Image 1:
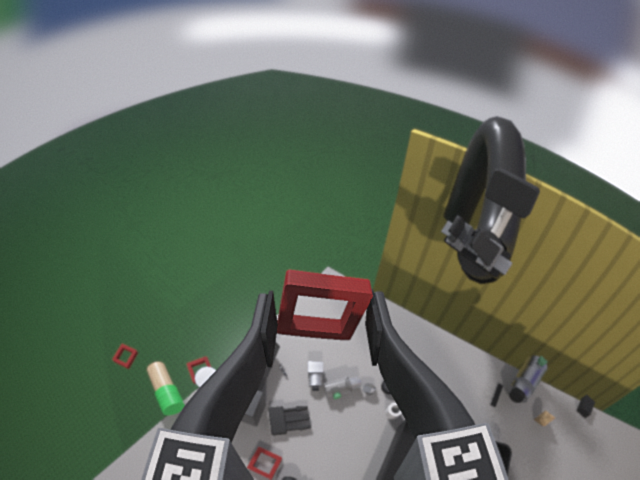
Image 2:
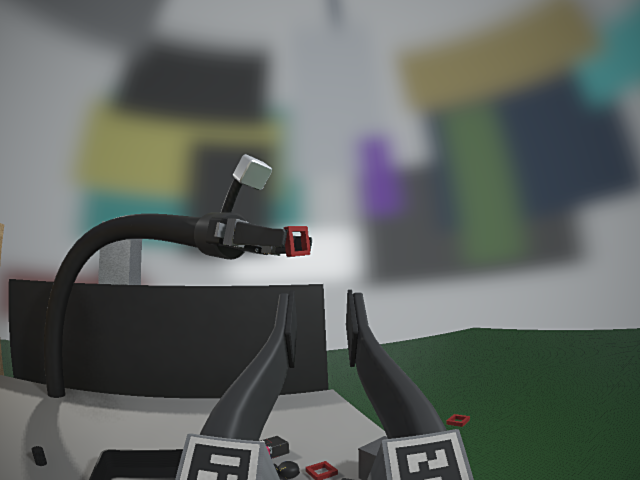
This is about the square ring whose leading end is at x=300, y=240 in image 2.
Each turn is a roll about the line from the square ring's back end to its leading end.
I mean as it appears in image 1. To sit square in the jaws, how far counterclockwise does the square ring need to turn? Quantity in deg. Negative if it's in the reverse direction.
12

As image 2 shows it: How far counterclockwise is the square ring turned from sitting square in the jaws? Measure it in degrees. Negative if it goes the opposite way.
12

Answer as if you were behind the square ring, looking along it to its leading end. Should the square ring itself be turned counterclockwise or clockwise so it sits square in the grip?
Counterclockwise

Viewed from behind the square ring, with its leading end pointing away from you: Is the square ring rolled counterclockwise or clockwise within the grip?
Clockwise
